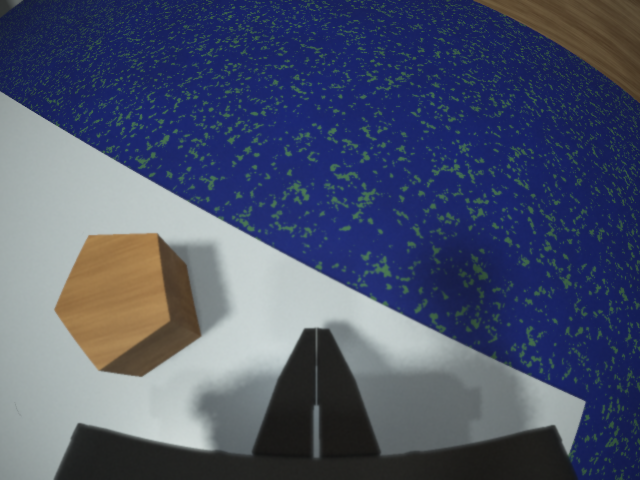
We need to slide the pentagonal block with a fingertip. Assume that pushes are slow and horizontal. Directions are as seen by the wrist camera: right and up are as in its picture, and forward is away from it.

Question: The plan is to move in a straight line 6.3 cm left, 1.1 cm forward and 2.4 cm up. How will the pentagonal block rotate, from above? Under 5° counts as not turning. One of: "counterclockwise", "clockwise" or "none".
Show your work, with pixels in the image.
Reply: The push goes from (316, 332) to (146, 252).
In the image, it goes mostly left.
The center of mass is at (129, 303).
The push's line passes above the center of mass.
Pushing left, above the center of mass, turns it counterclockwise.
Answer: counterclockwise

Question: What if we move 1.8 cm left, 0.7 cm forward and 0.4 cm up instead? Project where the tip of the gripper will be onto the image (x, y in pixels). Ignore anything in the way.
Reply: (263, 314)
